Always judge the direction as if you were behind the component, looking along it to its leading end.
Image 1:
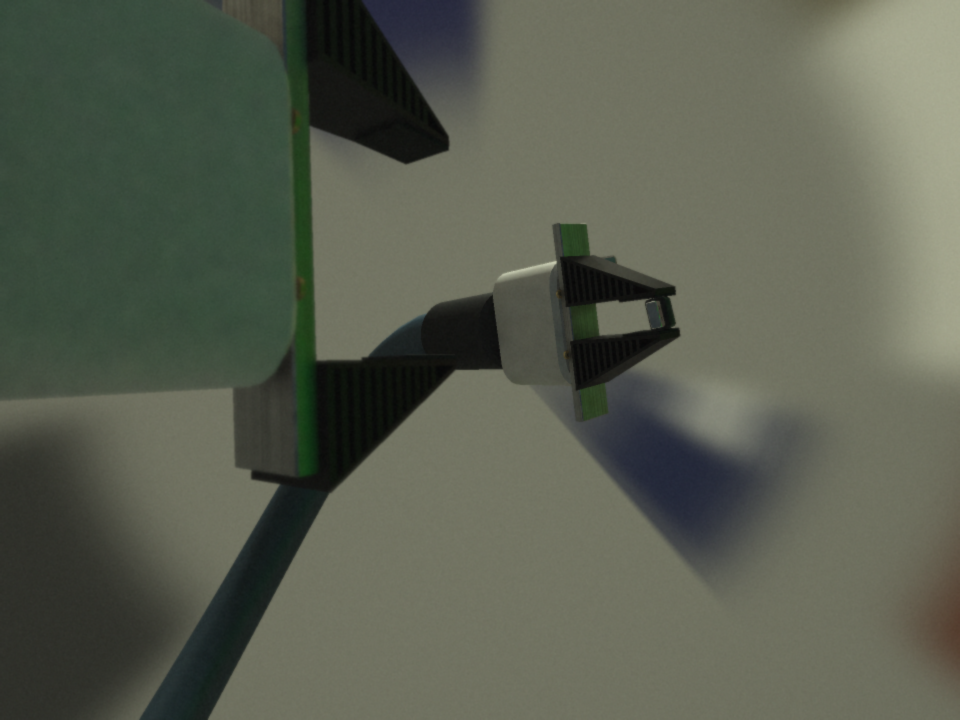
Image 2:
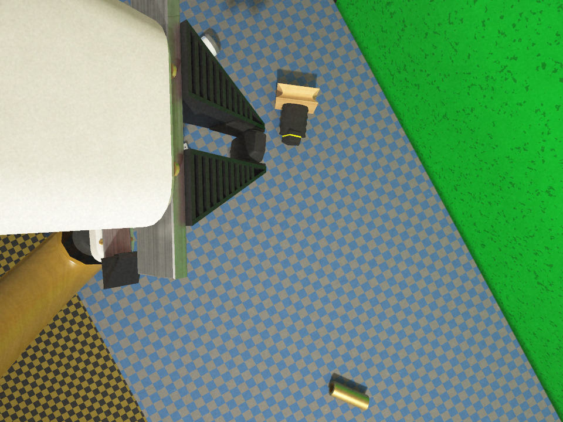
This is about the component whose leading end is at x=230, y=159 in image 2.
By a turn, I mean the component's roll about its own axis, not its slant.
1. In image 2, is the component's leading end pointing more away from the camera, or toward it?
away

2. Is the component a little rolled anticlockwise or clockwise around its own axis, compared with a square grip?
clockwise

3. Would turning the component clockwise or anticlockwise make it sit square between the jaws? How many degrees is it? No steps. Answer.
anticlockwise, 7°
